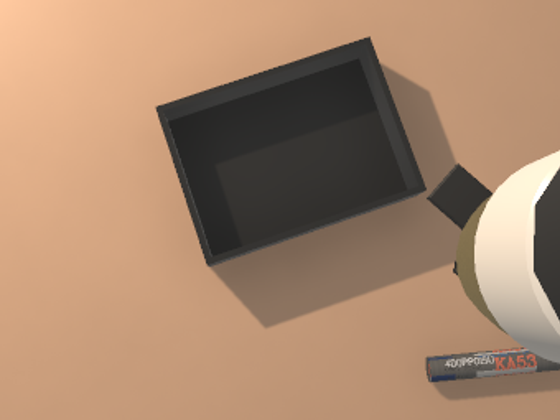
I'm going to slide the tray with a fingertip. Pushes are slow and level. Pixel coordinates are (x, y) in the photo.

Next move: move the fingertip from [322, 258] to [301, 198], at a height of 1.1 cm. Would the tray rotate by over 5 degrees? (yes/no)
no

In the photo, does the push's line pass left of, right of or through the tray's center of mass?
Through it

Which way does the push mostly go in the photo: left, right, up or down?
up
